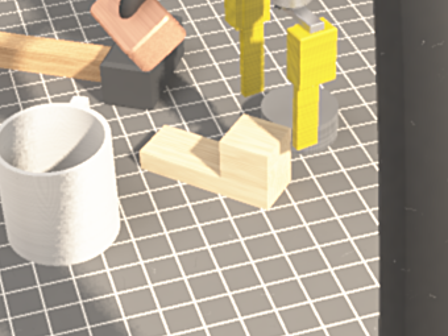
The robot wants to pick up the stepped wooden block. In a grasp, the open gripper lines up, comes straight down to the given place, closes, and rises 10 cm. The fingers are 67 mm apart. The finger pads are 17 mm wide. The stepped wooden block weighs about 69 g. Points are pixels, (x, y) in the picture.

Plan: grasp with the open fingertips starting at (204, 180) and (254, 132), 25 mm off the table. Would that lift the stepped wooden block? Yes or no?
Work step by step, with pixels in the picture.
Way in: clear.
The fingers overlap it by 25 mm from their tips.
Width at the pads: 37 mm
Once gripped, the pads press on it head-on.
Weight: about 69 g
Center of mass: (231, 160), 3 mm horizontally from the middle of where it's gripped
The pads can hold that.
Answer: Yes
